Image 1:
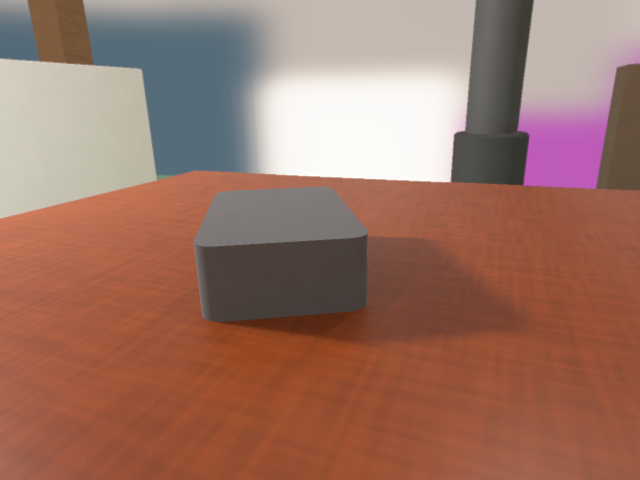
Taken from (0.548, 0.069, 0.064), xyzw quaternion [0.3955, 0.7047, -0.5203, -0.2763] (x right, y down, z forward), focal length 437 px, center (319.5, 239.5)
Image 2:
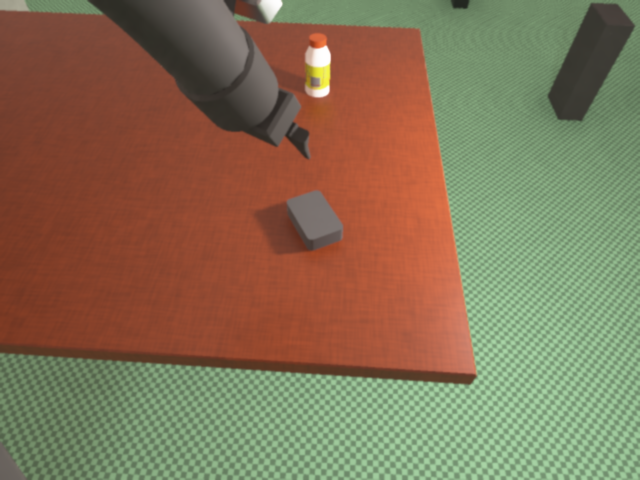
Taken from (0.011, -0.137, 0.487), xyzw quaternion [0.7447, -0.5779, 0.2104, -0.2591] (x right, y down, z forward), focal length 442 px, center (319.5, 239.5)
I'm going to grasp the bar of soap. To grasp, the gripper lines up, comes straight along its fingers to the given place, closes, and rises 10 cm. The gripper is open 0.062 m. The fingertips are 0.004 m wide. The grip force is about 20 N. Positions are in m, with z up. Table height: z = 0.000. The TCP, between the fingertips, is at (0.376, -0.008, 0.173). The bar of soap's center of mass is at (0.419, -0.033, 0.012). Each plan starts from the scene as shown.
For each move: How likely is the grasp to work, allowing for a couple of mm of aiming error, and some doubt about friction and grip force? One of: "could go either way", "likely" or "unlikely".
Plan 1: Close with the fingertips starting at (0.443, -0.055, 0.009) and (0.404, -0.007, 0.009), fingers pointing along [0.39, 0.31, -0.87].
likely
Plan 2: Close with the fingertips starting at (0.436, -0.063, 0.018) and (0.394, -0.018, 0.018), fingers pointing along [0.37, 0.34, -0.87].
could go either way
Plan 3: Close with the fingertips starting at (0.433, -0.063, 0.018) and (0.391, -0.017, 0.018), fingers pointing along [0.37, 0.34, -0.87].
likely
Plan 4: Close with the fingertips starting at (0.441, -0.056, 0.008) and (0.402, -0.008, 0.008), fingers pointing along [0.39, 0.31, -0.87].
likely
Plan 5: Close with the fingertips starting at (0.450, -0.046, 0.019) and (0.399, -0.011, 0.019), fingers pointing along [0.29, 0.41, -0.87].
likely
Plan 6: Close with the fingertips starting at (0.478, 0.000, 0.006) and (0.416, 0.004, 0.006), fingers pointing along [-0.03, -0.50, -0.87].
unlikely
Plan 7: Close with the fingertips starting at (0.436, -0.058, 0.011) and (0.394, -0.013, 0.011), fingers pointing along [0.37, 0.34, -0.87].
likely
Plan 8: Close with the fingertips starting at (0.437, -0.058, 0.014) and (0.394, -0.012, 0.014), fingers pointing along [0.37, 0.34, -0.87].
likely
